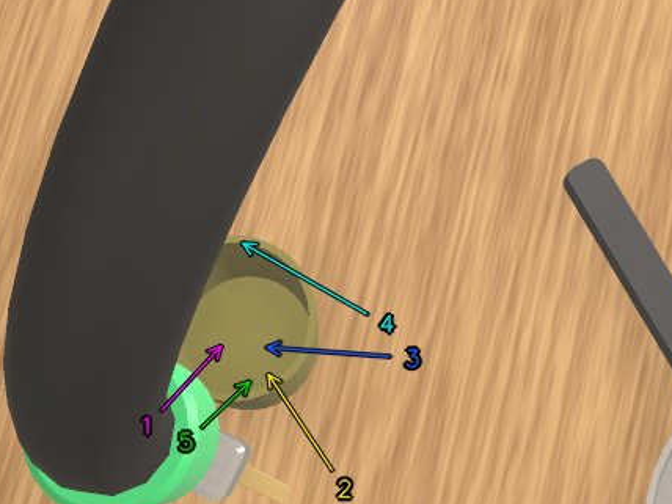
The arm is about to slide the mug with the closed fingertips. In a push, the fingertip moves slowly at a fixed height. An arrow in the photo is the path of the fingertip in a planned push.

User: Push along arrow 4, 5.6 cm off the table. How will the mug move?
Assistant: It slides, and turns counterclockwise by about 25° (seen from above).
